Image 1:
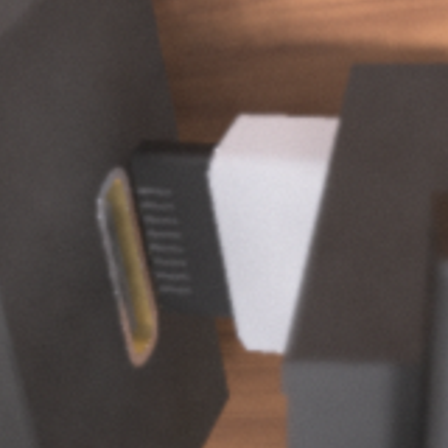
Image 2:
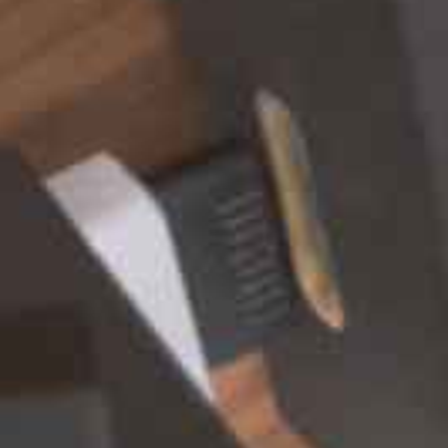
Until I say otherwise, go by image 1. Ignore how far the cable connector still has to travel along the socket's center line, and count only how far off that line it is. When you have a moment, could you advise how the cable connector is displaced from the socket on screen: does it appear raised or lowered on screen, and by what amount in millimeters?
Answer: Raised, 4.2 mm

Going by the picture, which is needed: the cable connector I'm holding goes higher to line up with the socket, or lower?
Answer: lower

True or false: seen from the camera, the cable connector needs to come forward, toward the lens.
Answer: True

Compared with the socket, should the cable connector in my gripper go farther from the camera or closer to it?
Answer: It should go closer to the camera.

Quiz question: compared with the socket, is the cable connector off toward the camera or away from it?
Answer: Away from it
